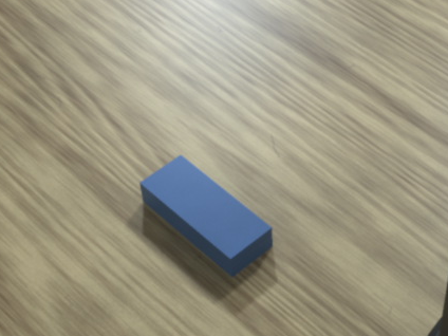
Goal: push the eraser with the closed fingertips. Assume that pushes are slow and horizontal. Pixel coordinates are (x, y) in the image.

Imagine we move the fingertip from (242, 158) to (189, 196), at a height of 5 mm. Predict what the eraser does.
It slides, and turns counterclockwise by about 25° (seen from above).
